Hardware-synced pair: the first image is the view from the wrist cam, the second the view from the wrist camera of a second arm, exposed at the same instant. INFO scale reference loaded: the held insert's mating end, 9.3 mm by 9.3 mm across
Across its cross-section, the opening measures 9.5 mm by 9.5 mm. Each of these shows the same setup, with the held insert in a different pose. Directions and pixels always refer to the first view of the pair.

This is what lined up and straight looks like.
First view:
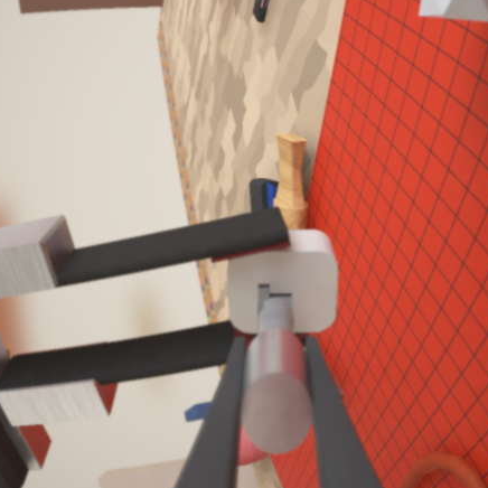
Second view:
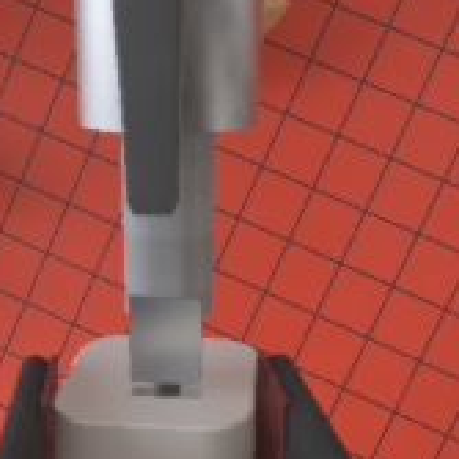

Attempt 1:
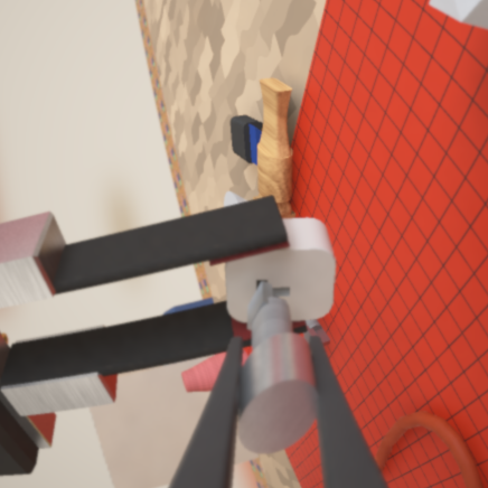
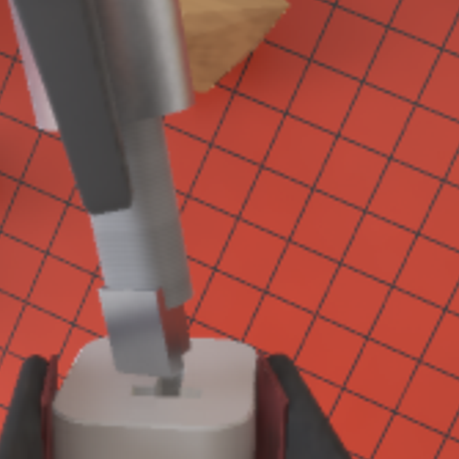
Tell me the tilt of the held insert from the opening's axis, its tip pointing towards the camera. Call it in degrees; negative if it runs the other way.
-10
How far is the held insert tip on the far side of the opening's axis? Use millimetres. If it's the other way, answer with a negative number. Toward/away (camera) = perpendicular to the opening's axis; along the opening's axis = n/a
-0.7
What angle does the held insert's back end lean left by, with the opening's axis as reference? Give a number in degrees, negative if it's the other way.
0
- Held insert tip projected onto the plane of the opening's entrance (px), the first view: (269,290)
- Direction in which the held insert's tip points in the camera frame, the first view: [-0.04, -0.26, 0.97]
